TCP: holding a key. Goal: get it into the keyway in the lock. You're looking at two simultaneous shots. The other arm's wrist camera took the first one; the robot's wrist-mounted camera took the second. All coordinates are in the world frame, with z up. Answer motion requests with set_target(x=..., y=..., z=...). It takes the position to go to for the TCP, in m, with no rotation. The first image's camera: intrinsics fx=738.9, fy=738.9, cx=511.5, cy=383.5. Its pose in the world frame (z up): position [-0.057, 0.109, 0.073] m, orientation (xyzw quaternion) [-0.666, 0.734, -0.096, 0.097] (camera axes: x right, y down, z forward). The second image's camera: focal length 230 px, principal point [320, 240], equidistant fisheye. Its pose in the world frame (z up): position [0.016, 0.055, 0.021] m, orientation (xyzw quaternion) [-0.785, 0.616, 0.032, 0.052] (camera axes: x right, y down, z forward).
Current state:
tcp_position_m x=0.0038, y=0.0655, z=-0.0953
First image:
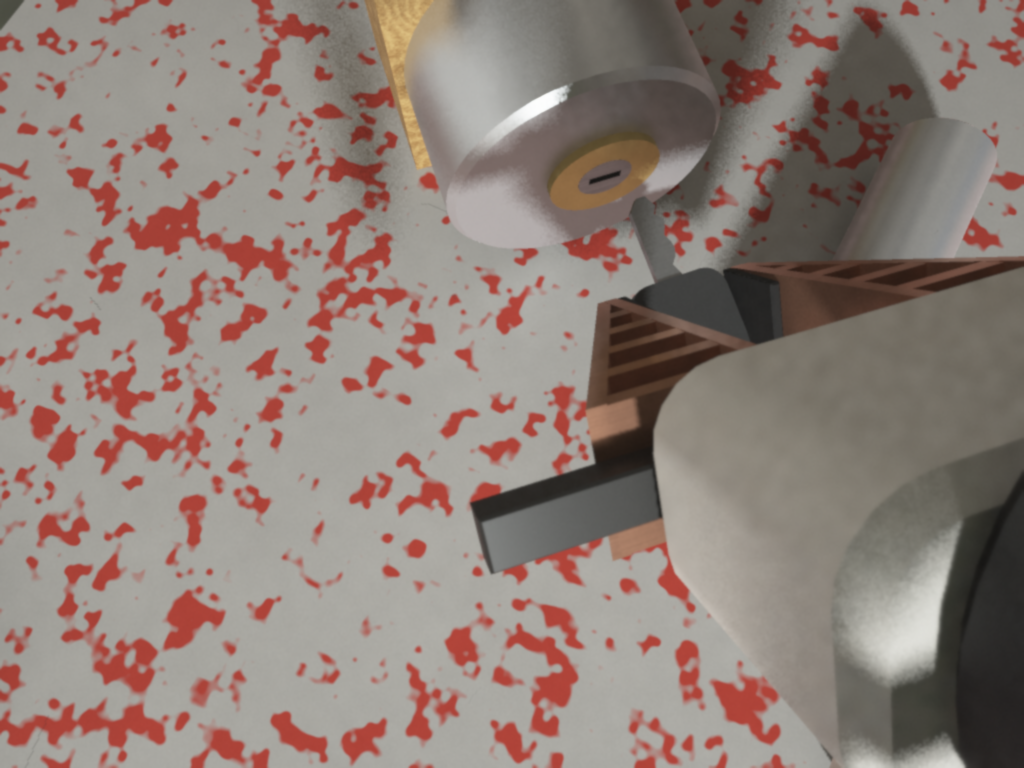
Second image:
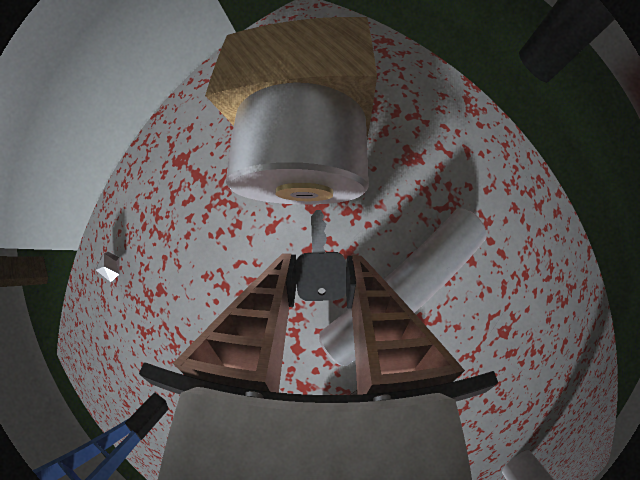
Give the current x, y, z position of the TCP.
x=0.0038, y=0.0655, z=-0.0953
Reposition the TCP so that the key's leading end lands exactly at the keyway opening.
set_target(x=0.0088, y=0.0734, z=-0.0926)
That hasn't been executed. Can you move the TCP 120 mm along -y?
set_target(x=0.0038, y=-0.0545, z=-0.0953)
